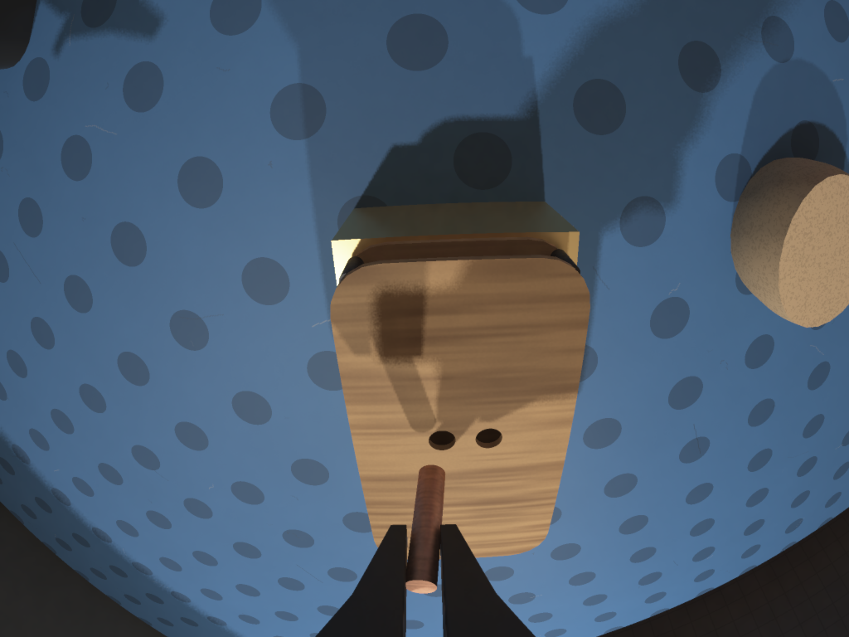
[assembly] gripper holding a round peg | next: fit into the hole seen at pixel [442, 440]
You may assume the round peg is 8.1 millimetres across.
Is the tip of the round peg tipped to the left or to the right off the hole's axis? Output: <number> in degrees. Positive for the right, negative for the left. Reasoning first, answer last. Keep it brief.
Tip at [432, 473]
30 mm back along its center line: [423, 558]
If it were straight, that would be at [432, 556]
The difference has a component of 9.0 px to the left
At about 3.9 px/mm, that's 9.0 / 3.9 = 2.3 mm
Its rear end leans asin(2.3 / 30) = 4° that way, so its tip points to the right
Final answer: +4

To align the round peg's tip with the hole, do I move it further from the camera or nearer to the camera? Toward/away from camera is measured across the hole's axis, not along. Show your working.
Tip at [432, 473], hole at [442, 440]
Gap along the axis ≈ 10.1 mm
Pushed straight in, it lands at [431, 450]
Its miss has a component of 9.8 px further from the camera
Scale that way ≈ 2.26 px/mm
Offset = 9.8 / 2.26 = 4.3 mm
Final answer: Nearer

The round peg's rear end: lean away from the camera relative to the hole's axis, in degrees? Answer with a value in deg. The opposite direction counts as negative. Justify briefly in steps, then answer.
Tip at [432, 473]
30 mm back along its center line: [423, 558]
If it were straight, that would be at [432, 556]
The difference has a component of 2.9 px further from the camera
At about 1.98 px/mm, that's 2.9 / 1.98 = 1.5 mm
Its rear end leans asin(1.5 / 30) = 3° that way, so its tip points nearer to the camera
Final answer: +3

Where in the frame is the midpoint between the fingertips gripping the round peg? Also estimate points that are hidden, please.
[423, 531]

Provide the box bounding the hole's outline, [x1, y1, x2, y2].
[428, 430, 455, 450]

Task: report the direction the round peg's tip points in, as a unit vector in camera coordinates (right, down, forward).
[0.08, -0.50, 0.86]

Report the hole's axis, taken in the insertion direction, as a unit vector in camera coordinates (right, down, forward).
[0.01, -0.45, 0.89]
